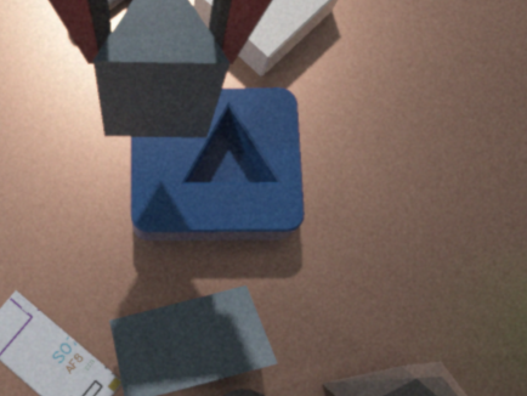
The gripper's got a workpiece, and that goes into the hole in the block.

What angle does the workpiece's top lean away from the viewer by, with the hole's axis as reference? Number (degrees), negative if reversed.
0

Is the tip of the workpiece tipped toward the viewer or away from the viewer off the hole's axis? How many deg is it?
0°

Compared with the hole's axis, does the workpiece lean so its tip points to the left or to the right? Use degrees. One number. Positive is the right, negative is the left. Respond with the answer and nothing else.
-1

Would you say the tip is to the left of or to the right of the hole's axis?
Left

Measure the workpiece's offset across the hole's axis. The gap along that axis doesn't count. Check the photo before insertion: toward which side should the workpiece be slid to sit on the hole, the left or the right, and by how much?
The right, 25.9 mm

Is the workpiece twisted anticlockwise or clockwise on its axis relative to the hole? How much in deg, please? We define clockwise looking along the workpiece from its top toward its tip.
Clockwise, 1°
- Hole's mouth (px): (230, 156)
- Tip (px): (155, 109)
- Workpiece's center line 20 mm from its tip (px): (157, 79)
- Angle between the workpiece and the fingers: 2°
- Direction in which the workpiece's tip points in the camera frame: [-0.04, 0.21, 0.98]
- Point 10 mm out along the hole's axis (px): (234, 146)
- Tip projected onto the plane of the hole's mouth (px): (155, 146)
